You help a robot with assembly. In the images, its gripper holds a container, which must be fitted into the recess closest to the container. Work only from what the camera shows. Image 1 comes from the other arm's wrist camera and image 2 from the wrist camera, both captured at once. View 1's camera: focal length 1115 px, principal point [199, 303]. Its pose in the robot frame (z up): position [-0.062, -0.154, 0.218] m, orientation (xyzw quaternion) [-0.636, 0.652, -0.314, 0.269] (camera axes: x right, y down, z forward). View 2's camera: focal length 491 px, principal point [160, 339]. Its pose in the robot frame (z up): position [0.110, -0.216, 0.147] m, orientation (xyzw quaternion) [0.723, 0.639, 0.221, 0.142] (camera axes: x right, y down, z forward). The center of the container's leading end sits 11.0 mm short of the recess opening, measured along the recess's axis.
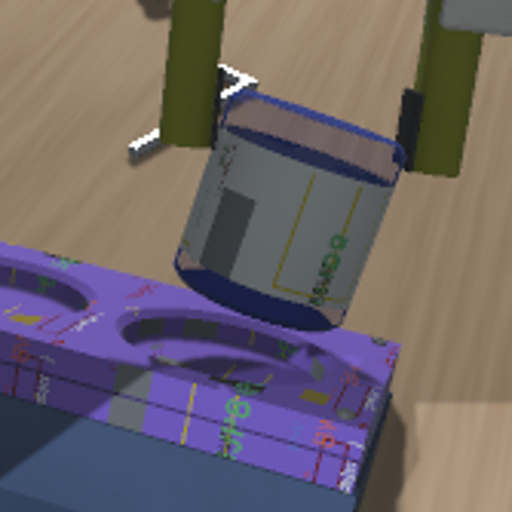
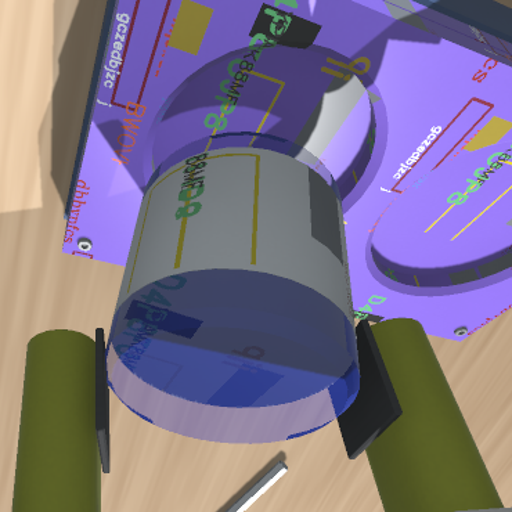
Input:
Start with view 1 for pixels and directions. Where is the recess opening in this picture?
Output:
[225, 343]
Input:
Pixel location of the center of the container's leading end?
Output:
[255, 298]
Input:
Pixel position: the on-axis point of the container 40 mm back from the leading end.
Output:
[311, 144]
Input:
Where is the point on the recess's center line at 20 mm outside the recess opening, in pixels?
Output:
[242, 264]
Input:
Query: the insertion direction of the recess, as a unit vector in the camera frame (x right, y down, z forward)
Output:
[-0.19, 0.95, 0.25]
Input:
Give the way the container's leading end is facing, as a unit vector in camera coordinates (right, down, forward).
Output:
[-0.32, 0.92, 0.24]
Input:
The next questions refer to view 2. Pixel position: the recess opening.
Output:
[261, 166]
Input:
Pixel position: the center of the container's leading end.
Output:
[238, 215]
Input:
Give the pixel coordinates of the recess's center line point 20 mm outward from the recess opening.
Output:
[271, 227]
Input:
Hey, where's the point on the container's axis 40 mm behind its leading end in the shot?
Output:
[227, 364]
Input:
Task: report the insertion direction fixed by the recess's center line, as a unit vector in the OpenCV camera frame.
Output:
[0.01, -0.83, 0.56]
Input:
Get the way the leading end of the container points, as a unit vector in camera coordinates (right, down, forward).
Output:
[0.14, -0.81, 0.56]
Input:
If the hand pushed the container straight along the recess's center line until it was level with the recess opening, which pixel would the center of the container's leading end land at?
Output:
[234, 183]
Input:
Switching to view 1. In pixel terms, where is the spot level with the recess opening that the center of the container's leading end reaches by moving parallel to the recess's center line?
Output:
[246, 341]
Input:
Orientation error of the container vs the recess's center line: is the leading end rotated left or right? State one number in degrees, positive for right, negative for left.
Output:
-8
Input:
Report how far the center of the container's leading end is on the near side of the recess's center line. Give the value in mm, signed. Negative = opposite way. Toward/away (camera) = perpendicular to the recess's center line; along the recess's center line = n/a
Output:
-5.6
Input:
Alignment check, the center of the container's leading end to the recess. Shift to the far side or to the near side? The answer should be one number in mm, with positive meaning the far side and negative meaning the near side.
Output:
-5.6
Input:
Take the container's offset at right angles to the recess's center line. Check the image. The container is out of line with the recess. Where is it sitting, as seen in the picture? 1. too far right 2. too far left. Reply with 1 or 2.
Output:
1
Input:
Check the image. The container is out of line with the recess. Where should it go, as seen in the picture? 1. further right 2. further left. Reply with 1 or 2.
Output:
2
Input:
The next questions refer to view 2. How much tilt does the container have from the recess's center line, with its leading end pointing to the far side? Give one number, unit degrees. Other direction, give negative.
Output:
3
